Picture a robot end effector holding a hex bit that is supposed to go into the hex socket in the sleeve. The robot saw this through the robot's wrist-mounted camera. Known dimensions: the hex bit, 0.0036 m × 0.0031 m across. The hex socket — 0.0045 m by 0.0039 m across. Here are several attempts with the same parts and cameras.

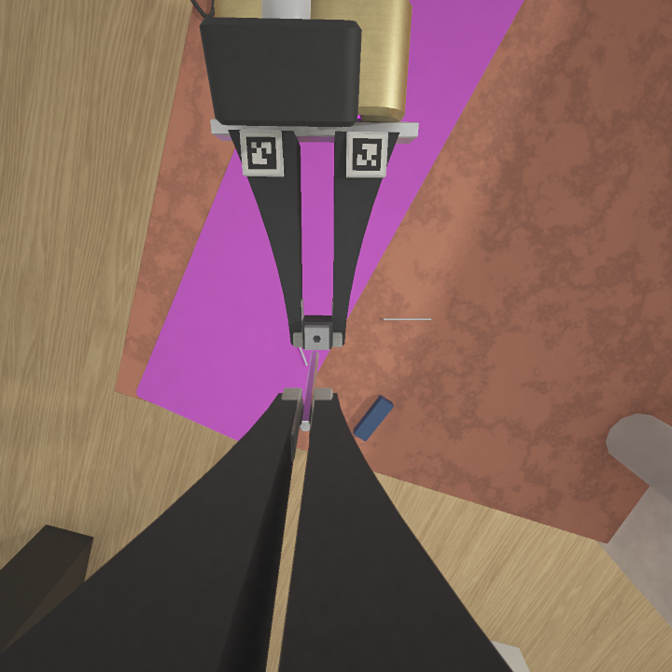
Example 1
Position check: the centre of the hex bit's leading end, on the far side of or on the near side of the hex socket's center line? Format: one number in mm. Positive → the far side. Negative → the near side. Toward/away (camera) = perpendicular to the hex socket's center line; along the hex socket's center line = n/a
0.0

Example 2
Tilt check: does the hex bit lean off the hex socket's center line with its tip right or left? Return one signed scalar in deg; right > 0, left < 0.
0

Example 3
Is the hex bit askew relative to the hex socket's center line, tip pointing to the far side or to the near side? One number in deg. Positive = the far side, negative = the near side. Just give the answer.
0

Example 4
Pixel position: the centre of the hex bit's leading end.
[314, 353]

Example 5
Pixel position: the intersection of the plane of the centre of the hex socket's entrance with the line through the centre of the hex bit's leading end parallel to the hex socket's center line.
[316, 339]

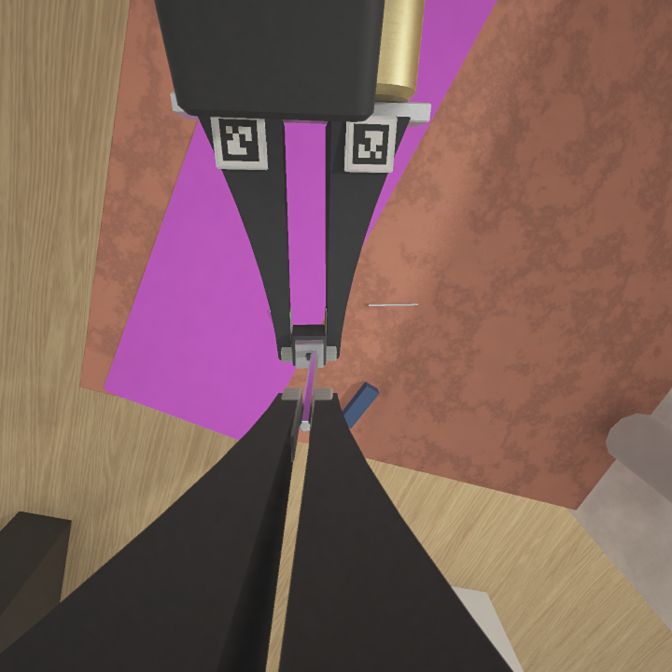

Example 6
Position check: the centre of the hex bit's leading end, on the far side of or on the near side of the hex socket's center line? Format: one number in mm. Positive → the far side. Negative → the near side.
-1.8

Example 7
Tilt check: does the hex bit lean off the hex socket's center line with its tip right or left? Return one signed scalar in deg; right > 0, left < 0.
4

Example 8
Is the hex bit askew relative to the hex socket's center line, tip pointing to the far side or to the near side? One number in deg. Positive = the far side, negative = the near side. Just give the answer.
5

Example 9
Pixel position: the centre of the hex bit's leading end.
[314, 353]

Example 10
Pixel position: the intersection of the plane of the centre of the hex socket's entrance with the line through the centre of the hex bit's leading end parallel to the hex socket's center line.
[314, 352]

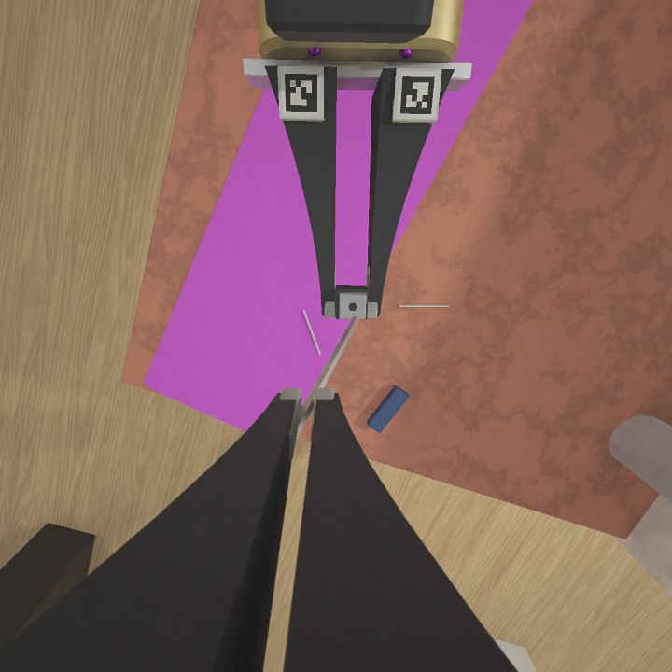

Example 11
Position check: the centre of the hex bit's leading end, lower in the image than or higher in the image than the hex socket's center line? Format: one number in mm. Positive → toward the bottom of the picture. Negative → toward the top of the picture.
1.4

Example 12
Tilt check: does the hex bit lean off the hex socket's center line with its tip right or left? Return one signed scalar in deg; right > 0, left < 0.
21

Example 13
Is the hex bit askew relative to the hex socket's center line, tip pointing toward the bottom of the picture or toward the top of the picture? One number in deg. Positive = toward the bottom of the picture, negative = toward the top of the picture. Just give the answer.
-21

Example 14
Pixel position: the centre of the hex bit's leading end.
[355, 319]

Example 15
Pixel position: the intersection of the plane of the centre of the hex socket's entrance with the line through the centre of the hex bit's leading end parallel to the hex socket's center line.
[352, 309]

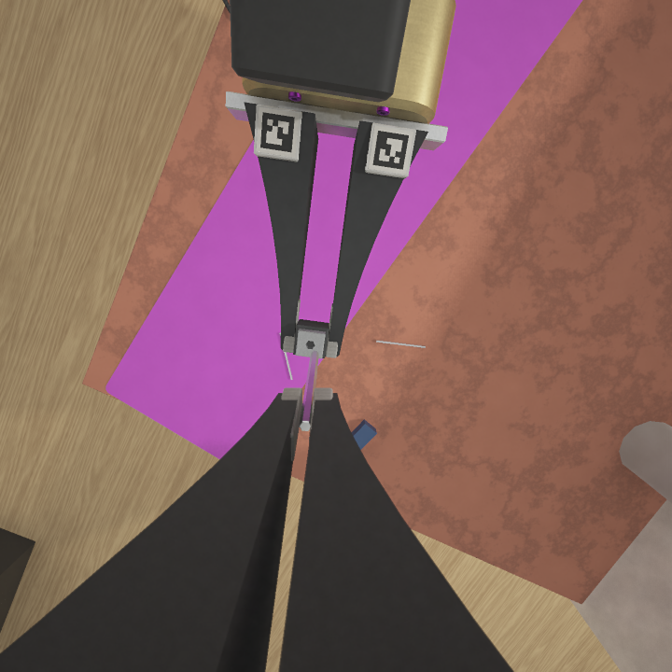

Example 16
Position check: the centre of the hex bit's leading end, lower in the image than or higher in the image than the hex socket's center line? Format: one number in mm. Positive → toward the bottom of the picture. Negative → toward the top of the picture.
2.5

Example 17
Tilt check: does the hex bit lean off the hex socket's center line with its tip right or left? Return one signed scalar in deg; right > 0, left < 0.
0

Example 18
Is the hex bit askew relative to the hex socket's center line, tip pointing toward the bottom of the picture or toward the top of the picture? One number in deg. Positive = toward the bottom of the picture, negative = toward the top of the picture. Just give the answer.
-4

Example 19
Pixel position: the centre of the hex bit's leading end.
[314, 353]

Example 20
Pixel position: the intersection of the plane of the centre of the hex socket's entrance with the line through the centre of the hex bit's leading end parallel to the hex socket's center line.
[315, 350]

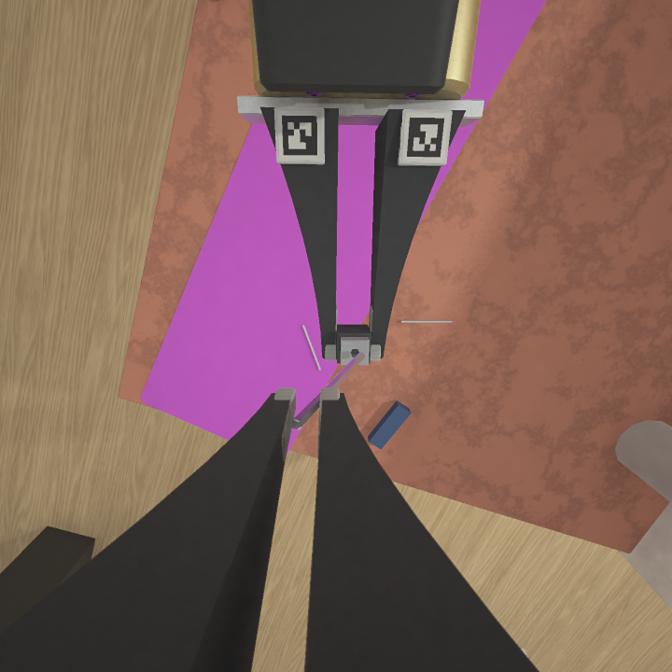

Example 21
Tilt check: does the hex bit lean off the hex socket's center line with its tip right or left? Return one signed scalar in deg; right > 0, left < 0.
22

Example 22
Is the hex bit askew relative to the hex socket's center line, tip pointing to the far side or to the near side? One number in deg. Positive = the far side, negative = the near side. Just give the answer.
6

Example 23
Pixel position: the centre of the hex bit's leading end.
[361, 355]

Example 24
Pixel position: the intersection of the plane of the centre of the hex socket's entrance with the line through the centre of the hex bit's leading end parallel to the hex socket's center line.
[360, 353]
